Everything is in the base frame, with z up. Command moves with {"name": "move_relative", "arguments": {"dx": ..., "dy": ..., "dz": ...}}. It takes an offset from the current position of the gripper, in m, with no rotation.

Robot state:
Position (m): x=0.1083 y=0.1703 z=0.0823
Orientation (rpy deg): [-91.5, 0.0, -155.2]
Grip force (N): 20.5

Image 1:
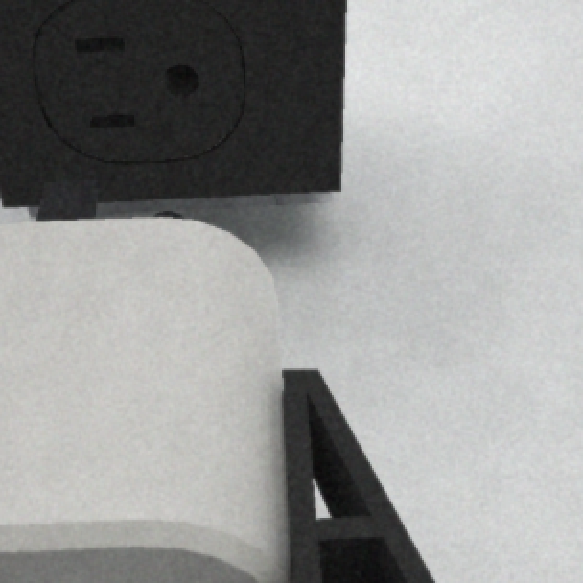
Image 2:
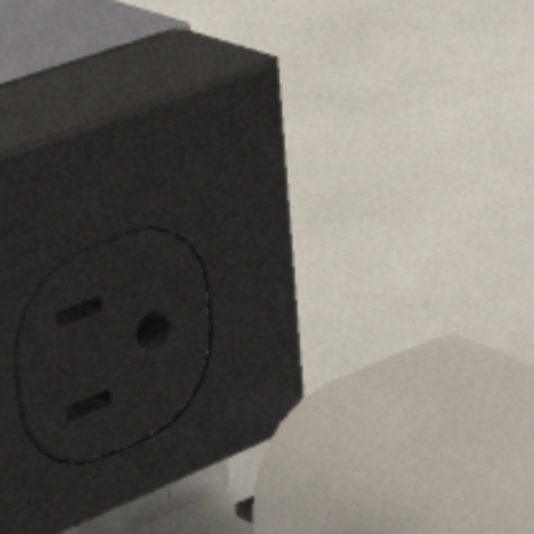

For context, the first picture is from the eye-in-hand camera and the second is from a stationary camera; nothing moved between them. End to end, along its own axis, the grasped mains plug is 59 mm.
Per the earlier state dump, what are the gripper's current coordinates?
x=0.1083 y=0.1703 z=0.0823
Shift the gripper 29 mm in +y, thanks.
{"name": "move_relative", "arguments": {"dx": 0.0000, "dy": 0.0290, "dz": 0.0000}}
